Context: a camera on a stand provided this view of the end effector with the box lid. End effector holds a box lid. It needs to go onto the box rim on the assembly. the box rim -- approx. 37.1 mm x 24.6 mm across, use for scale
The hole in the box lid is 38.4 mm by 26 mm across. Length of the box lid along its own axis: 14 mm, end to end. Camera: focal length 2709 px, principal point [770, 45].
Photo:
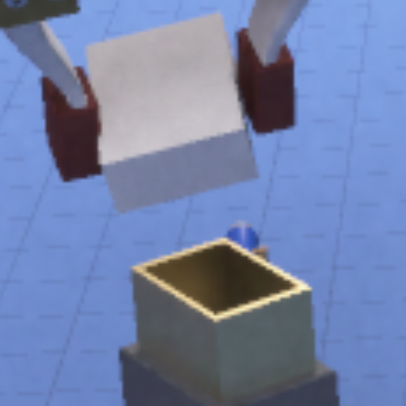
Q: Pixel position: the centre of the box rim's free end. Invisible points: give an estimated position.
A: [220, 277]

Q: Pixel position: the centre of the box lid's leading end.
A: [178, 135]

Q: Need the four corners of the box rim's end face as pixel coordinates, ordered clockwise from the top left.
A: [130, 267], [224, 237], [311, 288], [215, 320]

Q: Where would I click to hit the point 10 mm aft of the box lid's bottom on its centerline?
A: [167, 101]

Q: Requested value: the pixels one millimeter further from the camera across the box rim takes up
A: 1.8

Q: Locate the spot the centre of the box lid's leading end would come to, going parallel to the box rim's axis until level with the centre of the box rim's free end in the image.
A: [190, 278]

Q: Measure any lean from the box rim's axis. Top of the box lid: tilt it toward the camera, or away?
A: Away

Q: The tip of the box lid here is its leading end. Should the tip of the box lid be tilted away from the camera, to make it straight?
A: No

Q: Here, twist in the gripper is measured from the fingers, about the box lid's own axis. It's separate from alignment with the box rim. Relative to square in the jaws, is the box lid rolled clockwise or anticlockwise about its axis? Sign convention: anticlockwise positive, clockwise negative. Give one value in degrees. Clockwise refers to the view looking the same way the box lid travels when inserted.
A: -11

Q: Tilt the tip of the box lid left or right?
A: Left

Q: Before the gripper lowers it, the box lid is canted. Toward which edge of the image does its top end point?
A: Left

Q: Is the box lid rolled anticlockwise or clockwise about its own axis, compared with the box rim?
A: clockwise

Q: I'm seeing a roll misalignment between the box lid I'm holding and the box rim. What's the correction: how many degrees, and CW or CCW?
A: 27° CCW
